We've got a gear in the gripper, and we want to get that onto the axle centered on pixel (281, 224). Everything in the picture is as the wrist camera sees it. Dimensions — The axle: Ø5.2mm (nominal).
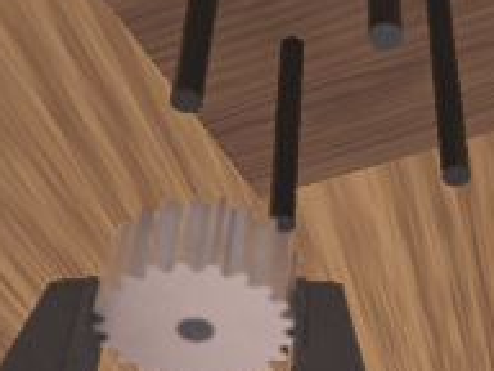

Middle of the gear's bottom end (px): [205, 261]
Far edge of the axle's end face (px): [280, 233]
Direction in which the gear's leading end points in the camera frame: [-0.04, -0.68, 0.73]
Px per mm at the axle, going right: 5.5
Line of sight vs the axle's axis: 51.6 degrees
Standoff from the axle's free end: 24 mm
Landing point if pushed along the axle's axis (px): [220, 146]

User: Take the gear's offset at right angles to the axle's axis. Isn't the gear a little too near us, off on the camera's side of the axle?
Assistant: Yes

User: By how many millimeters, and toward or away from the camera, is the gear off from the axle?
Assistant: 19 mm toward the camera.

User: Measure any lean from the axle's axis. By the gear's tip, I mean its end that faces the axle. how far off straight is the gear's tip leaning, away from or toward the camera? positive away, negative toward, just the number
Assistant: +5.8°

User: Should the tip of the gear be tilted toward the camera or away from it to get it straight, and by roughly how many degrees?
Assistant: Toward the camera, 5.8°
